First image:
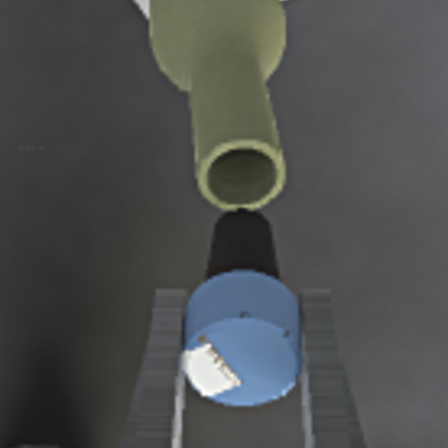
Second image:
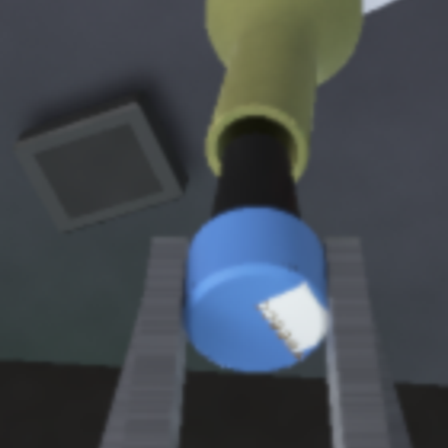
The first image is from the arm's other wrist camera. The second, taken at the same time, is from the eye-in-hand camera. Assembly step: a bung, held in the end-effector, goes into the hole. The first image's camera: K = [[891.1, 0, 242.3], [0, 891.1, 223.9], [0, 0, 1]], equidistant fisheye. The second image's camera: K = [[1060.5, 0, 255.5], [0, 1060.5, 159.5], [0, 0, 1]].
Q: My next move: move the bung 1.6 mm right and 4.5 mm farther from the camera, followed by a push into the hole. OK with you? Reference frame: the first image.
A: Not yet. That move goes the wrong way. Swing the bung's back end 5 deg right and 6 deg farther from the camera, pivoting on its tip. Move the bung 1.6 mm right and 4.5 mm closer to the camera. Then guide it straight in.
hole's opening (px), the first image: [242, 177]
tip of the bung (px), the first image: [242, 232]
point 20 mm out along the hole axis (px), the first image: [252, 240]
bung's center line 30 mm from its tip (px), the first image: [242, 333]
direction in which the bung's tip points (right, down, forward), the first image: [0.00, -0.57, 0.82]
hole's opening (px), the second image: [256, 151]
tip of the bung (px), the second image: [255, 162]
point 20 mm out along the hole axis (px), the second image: [244, 211]
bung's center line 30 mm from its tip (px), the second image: [255, 282]
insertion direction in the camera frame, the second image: [0.10, -0.49, 0.87]
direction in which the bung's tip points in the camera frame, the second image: [0.00, -0.57, 0.82]
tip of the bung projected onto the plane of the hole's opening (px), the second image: [262, 128]
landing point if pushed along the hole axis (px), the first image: [237, 195]

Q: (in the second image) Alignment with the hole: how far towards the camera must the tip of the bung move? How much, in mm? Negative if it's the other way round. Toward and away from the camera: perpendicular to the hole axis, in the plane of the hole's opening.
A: -4.8
